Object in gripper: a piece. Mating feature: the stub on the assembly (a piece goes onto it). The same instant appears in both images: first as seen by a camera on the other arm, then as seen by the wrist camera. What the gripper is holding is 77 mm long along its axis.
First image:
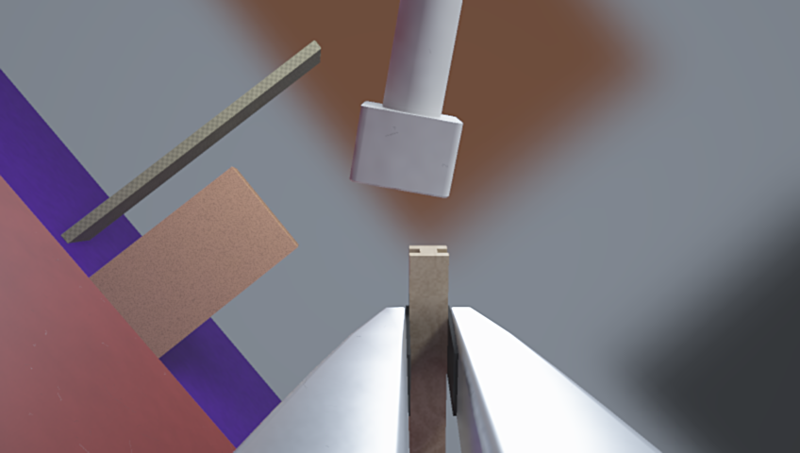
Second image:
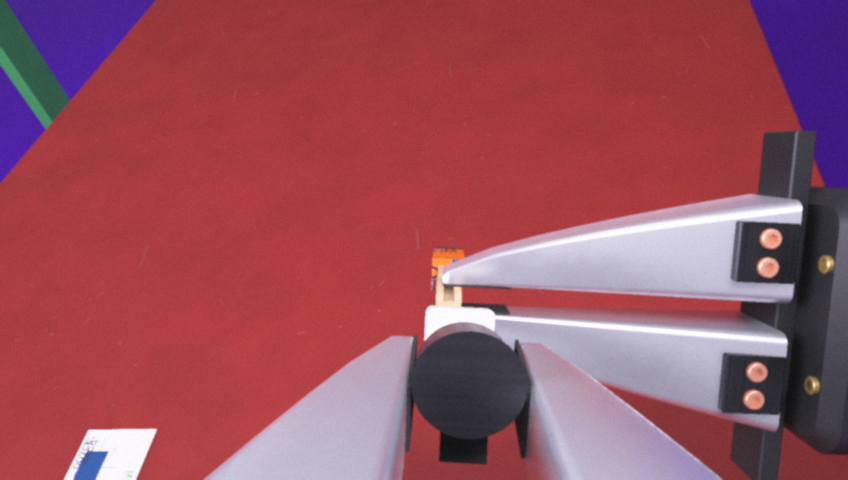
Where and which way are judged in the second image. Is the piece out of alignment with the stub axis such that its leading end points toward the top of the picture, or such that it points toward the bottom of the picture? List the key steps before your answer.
Leading end at [457, 339]
50 mm back along its center line: [463, 362]
If it were straight, that would be at [461, 408]
The difference has a component of 44.3 px toward the top of the picture
At about 5.1 px/mm, that's 44.3 / 5.1 = 8.7 mm
Its rear end leans asin(8.7 / 50) = 10° that way, so its leading end points toward the bottom of the picture
Answer: Down

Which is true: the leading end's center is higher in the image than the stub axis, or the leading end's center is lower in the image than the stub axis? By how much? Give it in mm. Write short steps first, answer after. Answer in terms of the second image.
Leading end at [457, 339], stub at [448, 307]
Gap along the axis ≈ 13.3 mm
Pushed straight on, it lands at [457, 326]
Its miss has a component of 19.6 px toward the bottom of the picture
Scale that way ≈ 3.51 px/mm
Offset = 19.6 / 3.51 = 5.6 mm
Answer: Lower, 5.6 mm

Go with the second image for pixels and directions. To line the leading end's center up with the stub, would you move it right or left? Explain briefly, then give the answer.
Leading end at [457, 339], stub at [448, 307]
Gap along the axis ≈ 13.3 mm
Pushed straight on, it lands at [457, 326]
Its miss has a component of 8.8 px right
Scale that way ≈ 3.59 px/mm
Offset = 8.8 / 3.59 = 2.5 mm
Answer: Left

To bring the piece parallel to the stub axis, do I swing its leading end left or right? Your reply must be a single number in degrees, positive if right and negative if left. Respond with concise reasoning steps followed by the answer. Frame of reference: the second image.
Leading end at [457, 339]
50 mm back along its center line: [463, 362]
If it were straight, that would be at [461, 408]
The difference has a component of 1.6 px right
At about 5.29 px/mm, that's 1.6 / 5.29 = 0.3 mm
Its rear end leans asin(0.3 / 50) = 0° that way
Answer: 0

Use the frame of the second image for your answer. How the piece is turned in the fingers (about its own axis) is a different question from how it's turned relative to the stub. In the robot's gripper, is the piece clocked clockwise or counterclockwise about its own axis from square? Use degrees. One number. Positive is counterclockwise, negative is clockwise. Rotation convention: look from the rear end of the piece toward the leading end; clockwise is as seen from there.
0

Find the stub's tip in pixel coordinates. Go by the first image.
[428, 250]

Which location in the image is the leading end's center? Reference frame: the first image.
[399, 182]

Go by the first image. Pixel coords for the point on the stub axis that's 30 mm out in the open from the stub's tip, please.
[430, 84]

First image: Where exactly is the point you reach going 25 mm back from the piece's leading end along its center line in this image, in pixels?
[424, 37]

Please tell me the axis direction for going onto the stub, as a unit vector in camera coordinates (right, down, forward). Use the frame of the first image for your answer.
[0.00, 0.97, 0.23]

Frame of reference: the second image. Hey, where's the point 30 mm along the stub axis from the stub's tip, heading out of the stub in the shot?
[448, 334]

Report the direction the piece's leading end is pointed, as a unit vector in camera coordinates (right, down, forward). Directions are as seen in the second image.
[0.03, 0.05, 1.00]

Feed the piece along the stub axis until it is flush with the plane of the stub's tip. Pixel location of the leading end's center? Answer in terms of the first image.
[399, 254]
